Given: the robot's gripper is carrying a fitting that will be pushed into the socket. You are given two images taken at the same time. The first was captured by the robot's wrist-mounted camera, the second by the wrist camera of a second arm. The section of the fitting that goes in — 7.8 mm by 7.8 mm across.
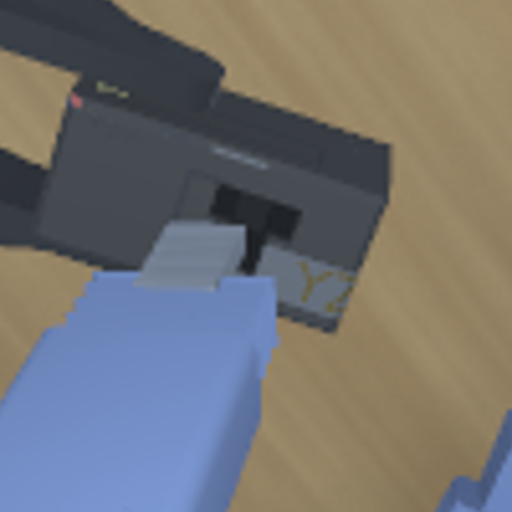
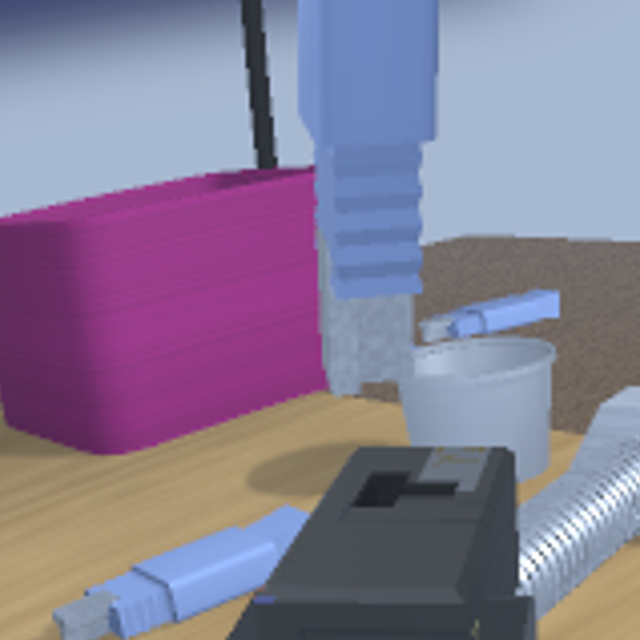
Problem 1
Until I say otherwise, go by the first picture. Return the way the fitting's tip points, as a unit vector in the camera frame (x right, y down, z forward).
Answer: [0.12, -0.56, 0.82]

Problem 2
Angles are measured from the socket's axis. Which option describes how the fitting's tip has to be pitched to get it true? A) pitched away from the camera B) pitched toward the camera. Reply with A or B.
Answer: A

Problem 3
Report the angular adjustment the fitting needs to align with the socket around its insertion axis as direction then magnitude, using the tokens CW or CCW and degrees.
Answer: CW 21

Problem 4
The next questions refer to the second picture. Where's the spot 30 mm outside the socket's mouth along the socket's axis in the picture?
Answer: [391, 179]

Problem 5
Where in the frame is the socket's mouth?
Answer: [408, 488]

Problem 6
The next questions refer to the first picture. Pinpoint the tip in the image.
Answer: [210, 257]

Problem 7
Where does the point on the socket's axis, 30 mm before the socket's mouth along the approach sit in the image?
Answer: [213, 375]

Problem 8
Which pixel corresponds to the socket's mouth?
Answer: [247, 234]

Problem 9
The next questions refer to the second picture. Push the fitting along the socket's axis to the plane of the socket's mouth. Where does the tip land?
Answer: [378, 501]

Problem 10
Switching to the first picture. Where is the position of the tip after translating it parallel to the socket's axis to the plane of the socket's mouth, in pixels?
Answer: [224, 206]

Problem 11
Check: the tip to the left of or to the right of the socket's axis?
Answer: Left

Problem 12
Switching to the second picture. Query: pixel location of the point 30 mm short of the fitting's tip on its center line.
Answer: [363, 48]

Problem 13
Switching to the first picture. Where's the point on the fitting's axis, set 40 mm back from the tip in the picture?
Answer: [97, 487]

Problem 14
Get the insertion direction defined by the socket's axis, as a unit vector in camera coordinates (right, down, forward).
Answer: [0.02, -0.55, 0.83]

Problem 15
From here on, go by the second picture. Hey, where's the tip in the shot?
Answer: [369, 377]

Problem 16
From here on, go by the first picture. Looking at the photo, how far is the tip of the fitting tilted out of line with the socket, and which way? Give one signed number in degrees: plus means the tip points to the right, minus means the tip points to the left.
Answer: 6°

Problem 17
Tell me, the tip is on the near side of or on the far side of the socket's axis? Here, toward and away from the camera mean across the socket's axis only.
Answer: Near side

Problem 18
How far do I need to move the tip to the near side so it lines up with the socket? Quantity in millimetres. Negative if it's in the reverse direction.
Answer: -2.5

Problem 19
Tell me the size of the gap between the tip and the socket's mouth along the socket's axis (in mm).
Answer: 12.3 mm
